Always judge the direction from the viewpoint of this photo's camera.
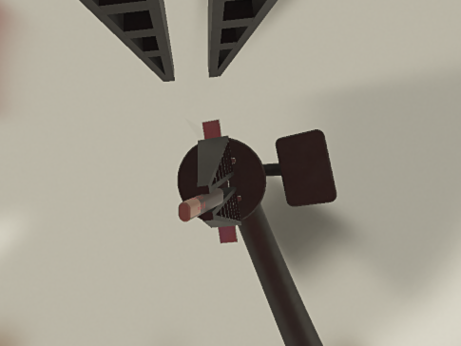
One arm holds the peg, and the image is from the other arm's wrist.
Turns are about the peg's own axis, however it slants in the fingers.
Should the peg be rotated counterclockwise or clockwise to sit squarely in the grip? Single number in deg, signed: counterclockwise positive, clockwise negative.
11
